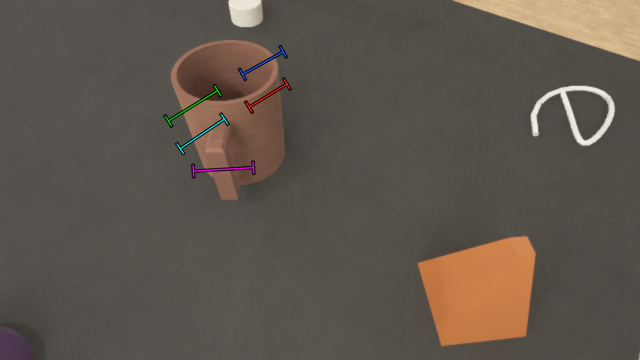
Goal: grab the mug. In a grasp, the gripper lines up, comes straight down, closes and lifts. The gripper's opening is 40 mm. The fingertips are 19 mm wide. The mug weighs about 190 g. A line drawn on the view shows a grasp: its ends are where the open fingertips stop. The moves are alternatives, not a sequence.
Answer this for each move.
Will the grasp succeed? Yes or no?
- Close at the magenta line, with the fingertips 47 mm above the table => Yes
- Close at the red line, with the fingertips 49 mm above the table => Yes
